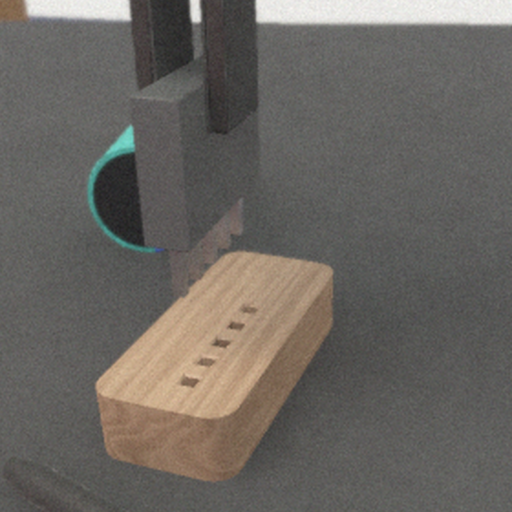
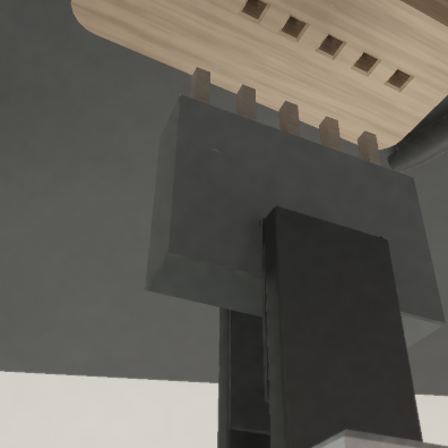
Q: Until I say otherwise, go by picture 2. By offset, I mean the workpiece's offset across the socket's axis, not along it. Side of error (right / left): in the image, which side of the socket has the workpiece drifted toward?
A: Left
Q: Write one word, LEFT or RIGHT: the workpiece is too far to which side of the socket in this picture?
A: LEFT
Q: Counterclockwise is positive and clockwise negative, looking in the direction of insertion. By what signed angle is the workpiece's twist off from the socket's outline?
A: +2.9°
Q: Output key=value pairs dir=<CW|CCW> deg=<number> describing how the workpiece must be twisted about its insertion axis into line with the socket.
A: dir=CW deg=2.9
